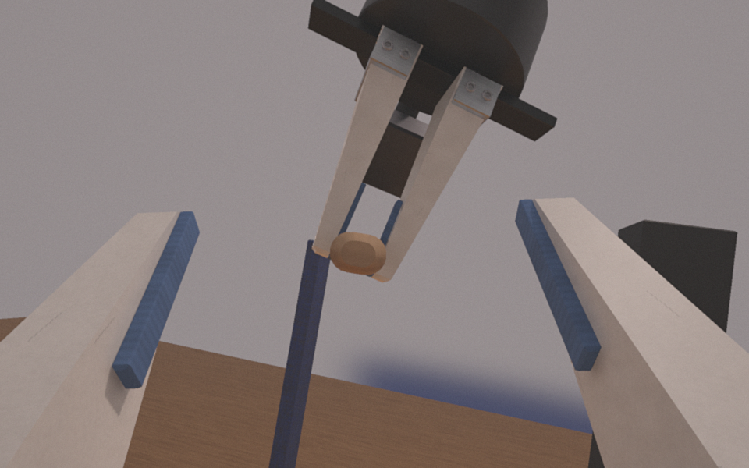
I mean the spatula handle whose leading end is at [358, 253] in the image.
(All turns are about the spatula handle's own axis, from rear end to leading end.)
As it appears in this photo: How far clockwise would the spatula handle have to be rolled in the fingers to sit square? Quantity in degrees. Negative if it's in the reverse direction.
+15
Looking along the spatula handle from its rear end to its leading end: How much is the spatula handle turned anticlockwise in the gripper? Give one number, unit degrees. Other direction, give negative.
-15
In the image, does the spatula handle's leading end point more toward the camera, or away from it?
toward
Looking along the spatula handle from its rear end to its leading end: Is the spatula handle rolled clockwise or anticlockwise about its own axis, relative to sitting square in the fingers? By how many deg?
15 deg clockwise
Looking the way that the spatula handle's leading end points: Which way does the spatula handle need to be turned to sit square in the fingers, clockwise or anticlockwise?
anticlockwise
